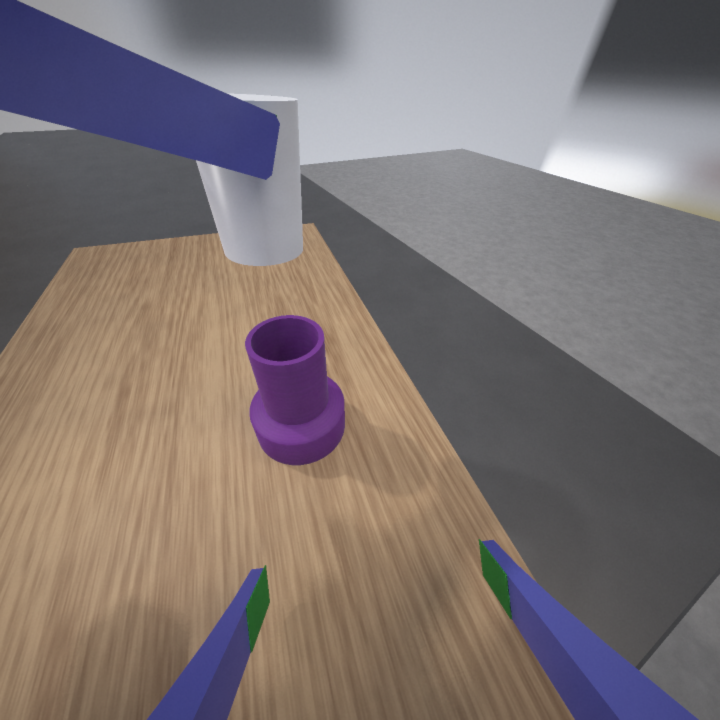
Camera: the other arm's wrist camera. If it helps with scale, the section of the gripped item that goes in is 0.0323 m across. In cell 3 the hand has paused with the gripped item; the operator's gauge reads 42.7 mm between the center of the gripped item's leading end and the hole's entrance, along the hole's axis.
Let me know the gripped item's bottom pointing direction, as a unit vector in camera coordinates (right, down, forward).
[-0.04, 0.73, 0.68]
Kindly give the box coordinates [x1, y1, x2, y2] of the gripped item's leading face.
[224, 234, 302, 265]
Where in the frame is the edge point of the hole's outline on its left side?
[250, 343]
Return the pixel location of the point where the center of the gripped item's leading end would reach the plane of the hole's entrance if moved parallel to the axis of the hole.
[281, 332]
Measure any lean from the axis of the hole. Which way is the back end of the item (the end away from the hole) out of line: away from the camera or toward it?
Away from the camera
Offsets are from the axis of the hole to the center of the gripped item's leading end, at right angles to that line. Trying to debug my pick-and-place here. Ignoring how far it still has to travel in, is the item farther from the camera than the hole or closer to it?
Farther
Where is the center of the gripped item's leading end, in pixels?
[264, 249]
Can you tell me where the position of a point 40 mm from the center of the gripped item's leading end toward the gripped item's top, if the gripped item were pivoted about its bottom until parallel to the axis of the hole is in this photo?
[239, 121]
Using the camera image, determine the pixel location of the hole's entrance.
[285, 338]
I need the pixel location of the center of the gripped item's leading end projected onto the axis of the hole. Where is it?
[269, 253]
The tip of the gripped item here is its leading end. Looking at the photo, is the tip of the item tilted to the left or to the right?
To the left.
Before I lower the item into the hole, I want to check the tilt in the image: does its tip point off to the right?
No
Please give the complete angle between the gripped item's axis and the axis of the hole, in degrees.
2°
